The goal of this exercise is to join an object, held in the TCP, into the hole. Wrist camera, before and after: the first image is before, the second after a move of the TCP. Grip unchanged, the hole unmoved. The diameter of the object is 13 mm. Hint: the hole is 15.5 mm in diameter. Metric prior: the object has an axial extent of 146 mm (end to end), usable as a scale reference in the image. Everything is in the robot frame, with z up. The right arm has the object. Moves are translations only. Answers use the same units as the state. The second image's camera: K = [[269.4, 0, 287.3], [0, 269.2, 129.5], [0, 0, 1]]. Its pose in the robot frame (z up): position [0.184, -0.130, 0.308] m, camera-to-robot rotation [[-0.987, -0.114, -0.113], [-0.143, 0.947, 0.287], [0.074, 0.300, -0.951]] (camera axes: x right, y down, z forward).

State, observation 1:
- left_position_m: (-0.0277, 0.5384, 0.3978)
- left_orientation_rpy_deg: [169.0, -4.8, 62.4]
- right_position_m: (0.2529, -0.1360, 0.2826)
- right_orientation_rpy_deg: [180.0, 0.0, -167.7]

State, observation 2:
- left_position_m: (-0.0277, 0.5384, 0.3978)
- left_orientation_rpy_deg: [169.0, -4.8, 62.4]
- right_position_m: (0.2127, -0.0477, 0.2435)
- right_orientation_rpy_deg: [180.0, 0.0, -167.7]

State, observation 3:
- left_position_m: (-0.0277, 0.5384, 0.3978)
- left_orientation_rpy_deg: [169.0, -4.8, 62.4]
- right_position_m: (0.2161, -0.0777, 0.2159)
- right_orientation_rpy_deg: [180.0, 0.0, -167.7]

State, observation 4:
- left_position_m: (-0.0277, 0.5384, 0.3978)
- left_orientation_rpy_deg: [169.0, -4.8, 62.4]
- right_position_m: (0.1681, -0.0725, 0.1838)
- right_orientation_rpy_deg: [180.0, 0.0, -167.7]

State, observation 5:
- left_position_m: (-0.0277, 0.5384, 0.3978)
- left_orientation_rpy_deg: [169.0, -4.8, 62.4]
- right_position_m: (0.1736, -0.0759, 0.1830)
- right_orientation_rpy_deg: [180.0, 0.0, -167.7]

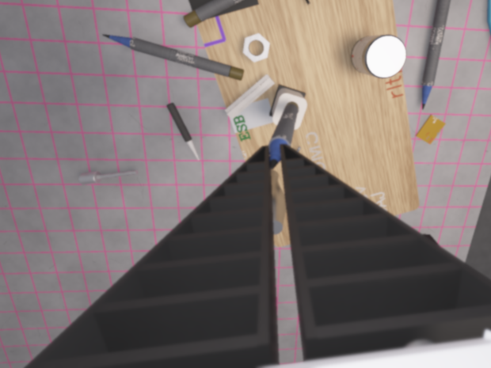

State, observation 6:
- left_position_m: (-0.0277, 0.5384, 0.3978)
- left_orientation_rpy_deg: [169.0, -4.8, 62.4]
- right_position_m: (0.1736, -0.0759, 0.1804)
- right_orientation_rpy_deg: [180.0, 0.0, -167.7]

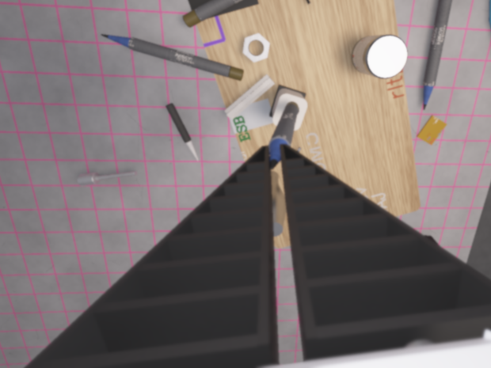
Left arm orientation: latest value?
[169.0, -4.8, 62.4]
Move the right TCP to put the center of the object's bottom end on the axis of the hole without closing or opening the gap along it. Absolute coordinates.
(0.1730, -0.0723, 0.1804)
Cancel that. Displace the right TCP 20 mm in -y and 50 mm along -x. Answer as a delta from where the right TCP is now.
(-0.0500, -0.0200, 0.0000)
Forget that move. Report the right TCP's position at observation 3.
(0.2161, -0.0777, 0.2159)
